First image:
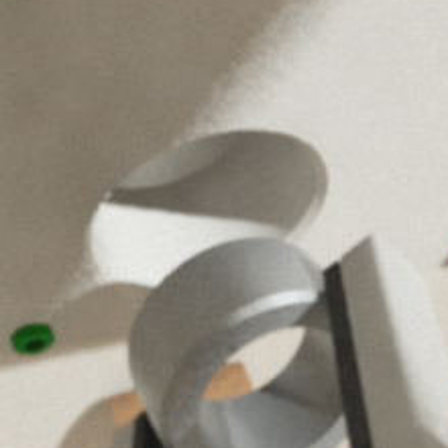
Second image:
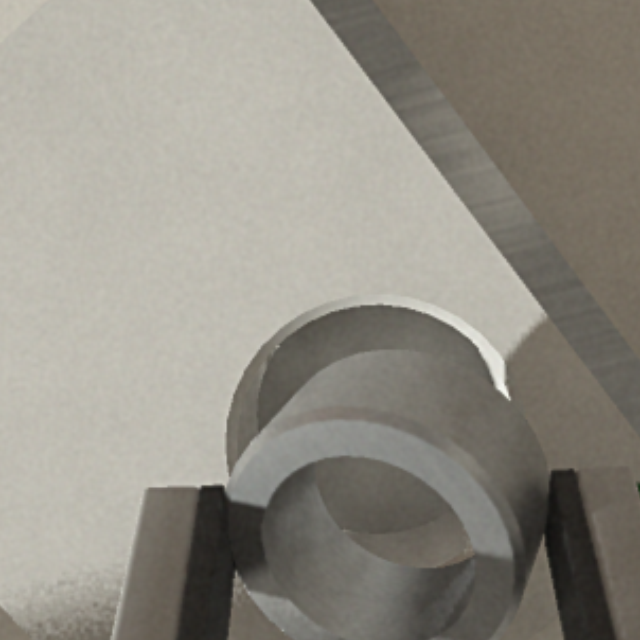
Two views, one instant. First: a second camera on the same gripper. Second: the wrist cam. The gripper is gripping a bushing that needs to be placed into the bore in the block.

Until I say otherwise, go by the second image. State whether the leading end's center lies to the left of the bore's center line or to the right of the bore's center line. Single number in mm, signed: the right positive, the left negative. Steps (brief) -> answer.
Leading end at (409, 483), bore at (377, 448)
Gap along the axis ≈ 17.1 mm
Pushed straight in, it lands at (404, 451)
Its miss has a component of 27.1 px to the right
Scale that way ≈ 8.44 px/mm
Offset = 27.1 / 8.44 = 3.2 mm
Final answer: 3.2
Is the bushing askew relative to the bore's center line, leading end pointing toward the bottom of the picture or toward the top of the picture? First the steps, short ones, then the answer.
Leading end at (409, 483)
10 mm back along its center line: (379, 533)
If it were straight, that would be at (412, 507)
The difference has a component of 28.3 px toward the bottom of the picture
At about 10.24 px/mm, that's 28.3 / 10.24 = 2.8 mm
Its rear end leans asin(2.8 / 10) = 16° that way, so its leading end points toward the top of the picture
Final answer: Up
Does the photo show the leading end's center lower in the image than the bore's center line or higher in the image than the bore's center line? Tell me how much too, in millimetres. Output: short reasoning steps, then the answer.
Leading end at (409, 483), bore at (377, 448)
Gap along the axis ≈ 17.1 mm
Pushed straight in, it lands at (404, 451)
Its miss has a component of 2.9 px toward the bottom of the picture
Scale that way ≈ 8.29 px/mm
Offset = 2.9 / 8.29 = 0.3 mm
Final answer: Lower, 0.3 mm
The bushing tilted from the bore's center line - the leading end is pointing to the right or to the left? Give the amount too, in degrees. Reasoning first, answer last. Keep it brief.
Leading end at (409, 483)
10 mm back along its center line: (379, 533)
If it were straight, that would be at (412, 507)
The difference has a component of 32.2 px to the left
At about 10.59 px/mm, that's 32.2 / 10.59 = 3.0 mm
Its rear end leans asin(3.0 / 10) = 17° that way, so its leading end points to the right
Final answer: Right, 17°
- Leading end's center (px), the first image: (235, 337)
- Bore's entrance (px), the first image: (210, 224)
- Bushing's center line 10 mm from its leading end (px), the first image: (265, 380)
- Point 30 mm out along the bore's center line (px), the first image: (291, 409)
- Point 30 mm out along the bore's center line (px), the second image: (378, 511)
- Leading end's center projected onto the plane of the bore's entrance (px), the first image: (192, 237)
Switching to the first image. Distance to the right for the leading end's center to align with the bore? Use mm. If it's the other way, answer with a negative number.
3.0
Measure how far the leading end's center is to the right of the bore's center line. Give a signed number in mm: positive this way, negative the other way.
-3.0
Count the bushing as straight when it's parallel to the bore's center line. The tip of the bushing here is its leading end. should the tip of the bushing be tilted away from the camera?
no
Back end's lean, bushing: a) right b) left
a
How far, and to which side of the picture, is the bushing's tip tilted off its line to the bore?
8° to the left
